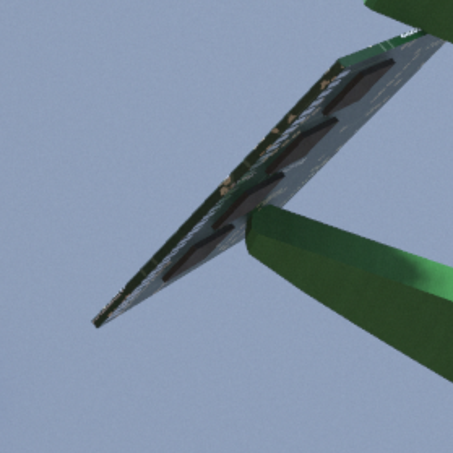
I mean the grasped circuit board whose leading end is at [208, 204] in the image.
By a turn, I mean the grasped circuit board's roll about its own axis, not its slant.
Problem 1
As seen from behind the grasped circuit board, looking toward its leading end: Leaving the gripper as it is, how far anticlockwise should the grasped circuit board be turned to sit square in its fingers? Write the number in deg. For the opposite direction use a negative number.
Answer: -15
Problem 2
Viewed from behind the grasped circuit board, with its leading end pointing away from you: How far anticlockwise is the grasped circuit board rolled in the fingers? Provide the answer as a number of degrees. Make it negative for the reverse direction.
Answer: 15
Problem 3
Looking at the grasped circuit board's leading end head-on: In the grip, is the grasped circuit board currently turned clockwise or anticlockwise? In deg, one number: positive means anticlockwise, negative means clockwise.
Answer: -15
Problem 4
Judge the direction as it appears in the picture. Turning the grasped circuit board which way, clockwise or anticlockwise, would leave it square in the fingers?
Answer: anticlockwise
